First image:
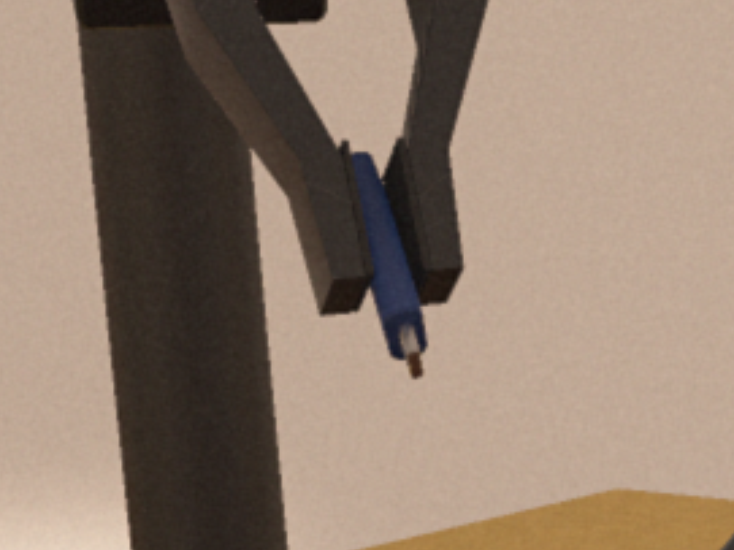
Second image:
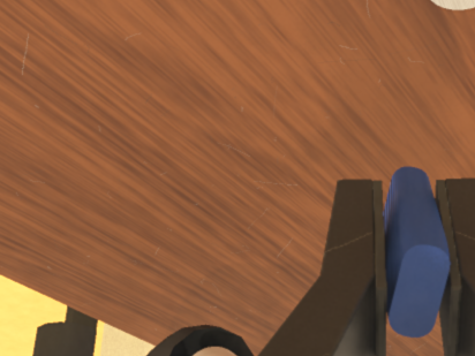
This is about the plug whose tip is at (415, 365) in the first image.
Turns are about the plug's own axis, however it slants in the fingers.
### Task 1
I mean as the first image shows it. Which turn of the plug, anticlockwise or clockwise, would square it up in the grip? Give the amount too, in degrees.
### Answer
Clockwise, 13 deg

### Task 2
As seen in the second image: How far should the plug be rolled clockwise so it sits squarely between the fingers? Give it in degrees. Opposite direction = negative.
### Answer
-13

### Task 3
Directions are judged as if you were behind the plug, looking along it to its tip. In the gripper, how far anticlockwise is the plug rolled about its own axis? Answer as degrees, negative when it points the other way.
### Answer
-13

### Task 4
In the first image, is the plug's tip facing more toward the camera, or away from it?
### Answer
Toward

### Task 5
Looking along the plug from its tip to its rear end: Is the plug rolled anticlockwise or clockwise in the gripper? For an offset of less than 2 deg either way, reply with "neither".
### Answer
Anticlockwise
